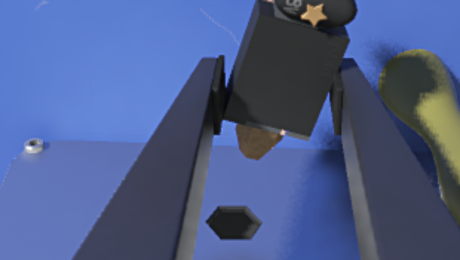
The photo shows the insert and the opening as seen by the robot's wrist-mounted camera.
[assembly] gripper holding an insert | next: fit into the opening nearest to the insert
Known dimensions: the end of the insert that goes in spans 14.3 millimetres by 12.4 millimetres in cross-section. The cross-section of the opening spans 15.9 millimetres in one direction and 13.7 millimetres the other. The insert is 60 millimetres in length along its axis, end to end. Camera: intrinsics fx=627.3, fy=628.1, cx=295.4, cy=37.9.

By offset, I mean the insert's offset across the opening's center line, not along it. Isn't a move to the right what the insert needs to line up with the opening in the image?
No
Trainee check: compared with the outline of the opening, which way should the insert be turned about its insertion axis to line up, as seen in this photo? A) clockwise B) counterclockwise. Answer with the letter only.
B
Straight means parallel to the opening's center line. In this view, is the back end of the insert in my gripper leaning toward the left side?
No
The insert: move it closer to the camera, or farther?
Closer
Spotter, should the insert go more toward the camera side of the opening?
Yes
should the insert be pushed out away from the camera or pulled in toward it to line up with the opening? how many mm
pulled in toward the camera, 3.7 mm
